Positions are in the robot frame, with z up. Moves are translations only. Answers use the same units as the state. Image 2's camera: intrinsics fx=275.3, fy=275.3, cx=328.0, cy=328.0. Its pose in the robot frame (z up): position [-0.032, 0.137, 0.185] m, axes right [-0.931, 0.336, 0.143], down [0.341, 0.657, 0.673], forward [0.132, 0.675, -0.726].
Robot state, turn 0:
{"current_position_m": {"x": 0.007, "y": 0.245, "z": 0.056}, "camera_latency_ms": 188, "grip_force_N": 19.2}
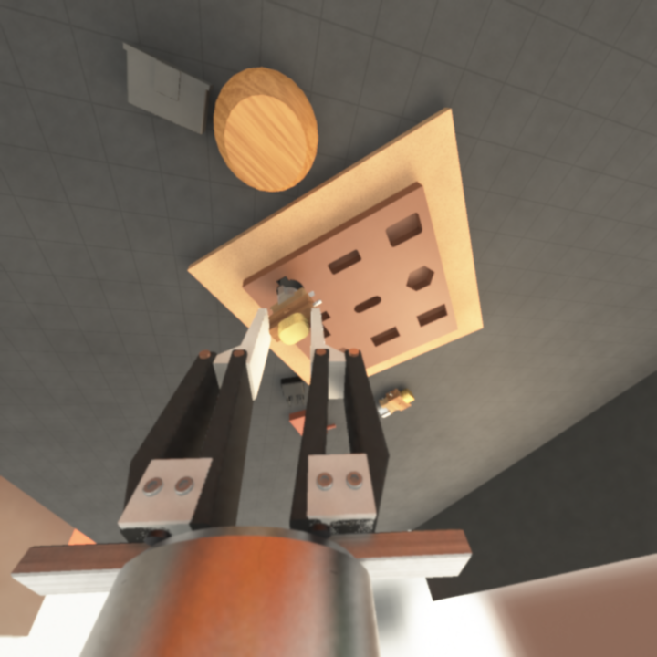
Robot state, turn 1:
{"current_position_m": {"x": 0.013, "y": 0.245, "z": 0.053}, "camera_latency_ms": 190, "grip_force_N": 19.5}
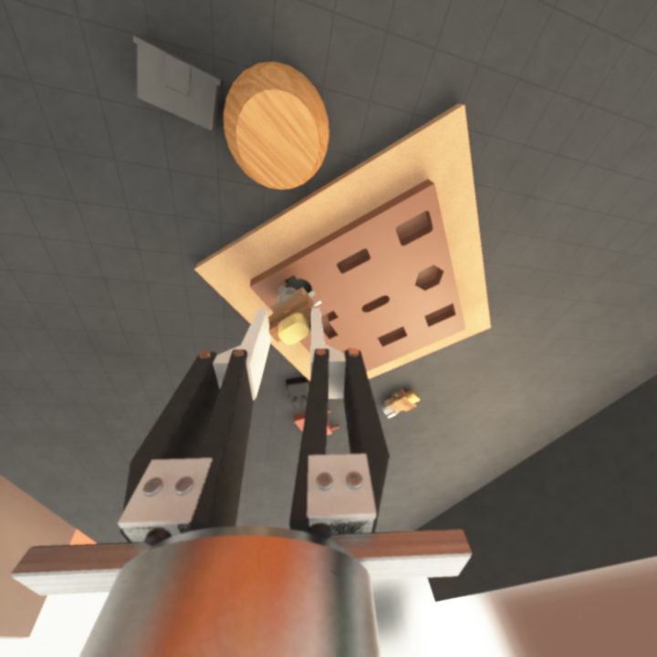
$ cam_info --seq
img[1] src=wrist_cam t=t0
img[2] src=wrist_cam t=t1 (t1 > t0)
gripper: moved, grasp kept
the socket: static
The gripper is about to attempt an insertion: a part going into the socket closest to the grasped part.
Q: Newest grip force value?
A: 19.5 N
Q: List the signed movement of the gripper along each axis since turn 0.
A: {"x": 0.006, "y": 0.000, "z": -0.003}
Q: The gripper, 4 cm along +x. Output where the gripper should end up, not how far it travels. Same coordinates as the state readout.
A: {"x": 0.053, "y": 0.245, "z": 0.053}
